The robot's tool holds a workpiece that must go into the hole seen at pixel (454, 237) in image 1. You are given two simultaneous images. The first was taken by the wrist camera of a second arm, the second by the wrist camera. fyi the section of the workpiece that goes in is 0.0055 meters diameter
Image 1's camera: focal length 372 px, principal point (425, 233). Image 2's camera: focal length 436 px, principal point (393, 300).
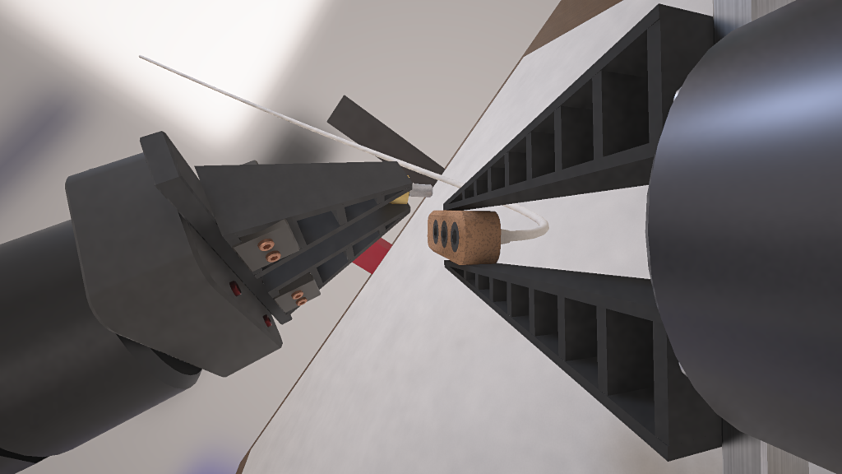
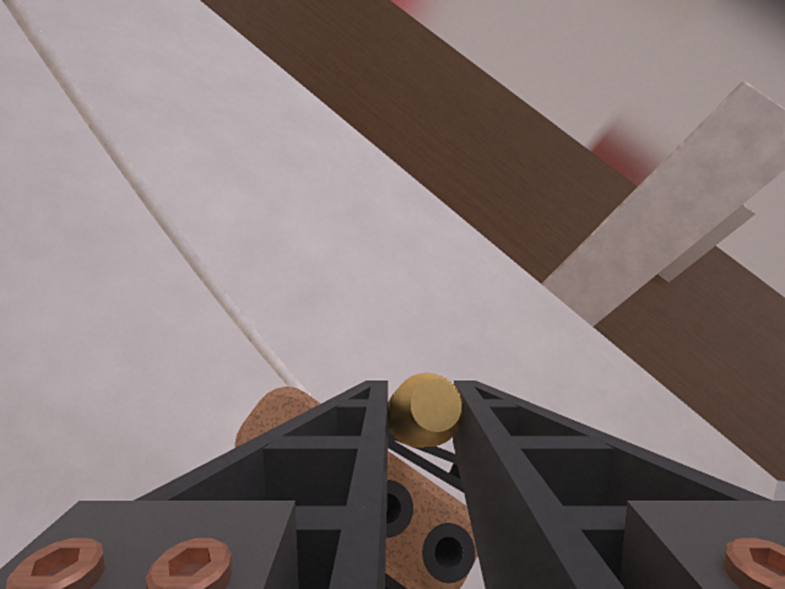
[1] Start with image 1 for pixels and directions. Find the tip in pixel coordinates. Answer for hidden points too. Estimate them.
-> (432, 191)

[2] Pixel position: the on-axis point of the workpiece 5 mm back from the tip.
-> (420, 190)

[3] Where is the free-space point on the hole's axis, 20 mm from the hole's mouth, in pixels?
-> (402, 237)

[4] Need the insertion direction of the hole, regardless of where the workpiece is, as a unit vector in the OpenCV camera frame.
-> [0.98, -0.01, 0.20]

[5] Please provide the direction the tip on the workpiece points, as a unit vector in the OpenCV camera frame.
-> [0.98, 0.04, 0.18]

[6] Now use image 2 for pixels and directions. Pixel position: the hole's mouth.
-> (448, 552)

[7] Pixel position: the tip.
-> (409, 418)

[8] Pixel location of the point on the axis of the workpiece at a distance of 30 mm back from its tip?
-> (434, 405)

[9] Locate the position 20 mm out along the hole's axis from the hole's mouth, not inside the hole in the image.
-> (473, 584)

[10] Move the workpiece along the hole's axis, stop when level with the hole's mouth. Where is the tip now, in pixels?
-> (406, 418)

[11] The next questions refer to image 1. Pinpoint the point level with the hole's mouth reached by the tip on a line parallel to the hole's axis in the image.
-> (440, 191)

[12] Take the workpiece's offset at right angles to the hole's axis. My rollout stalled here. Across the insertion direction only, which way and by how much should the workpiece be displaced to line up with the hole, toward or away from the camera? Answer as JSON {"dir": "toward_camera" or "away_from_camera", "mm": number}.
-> {"dir": "toward_camera", "mm": 22.7}

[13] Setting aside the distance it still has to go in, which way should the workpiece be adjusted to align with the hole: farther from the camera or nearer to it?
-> Nearer

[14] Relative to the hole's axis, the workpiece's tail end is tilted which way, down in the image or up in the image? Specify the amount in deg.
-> up, 2.4 degrees

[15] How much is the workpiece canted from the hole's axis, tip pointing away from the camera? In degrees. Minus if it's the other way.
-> -1.0

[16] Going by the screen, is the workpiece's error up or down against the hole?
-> The error is up on the screen.

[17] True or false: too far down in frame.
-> False

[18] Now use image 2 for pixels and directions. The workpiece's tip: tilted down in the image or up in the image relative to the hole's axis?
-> down

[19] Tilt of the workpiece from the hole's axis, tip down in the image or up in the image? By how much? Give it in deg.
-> down, 2.6 degrees
